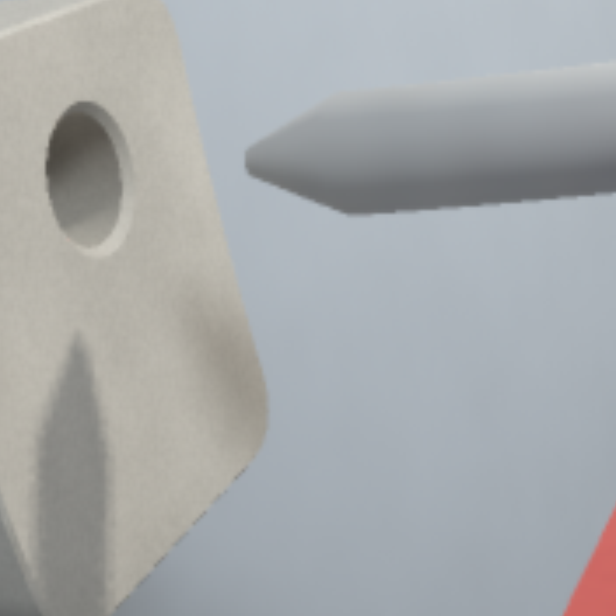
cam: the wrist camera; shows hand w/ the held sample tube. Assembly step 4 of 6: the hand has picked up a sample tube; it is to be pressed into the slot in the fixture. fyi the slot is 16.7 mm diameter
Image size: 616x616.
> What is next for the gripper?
It's lined up and straight, so slide it straight in.
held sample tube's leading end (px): (251, 161)
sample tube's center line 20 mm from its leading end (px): (404, 148)
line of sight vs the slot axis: 54 deg
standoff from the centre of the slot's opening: 23 mm
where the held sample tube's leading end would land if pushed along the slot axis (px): (94, 172)
